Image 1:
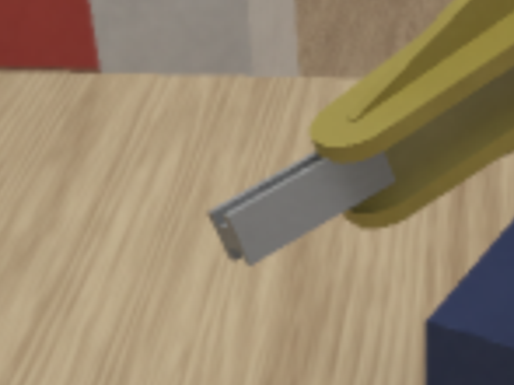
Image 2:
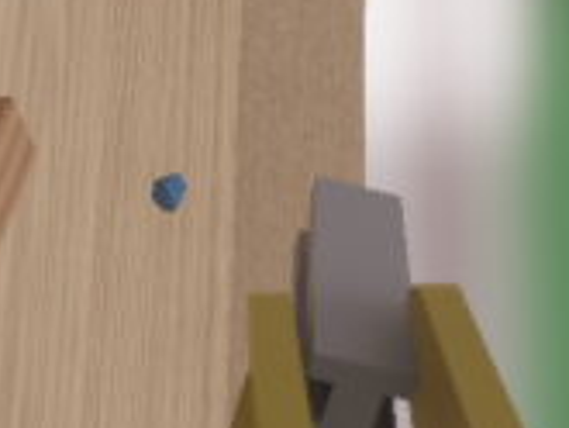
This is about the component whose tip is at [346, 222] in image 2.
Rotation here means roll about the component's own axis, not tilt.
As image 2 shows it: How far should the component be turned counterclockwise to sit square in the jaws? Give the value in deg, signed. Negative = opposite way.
15

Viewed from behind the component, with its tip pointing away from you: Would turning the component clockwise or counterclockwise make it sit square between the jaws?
Counterclockwise
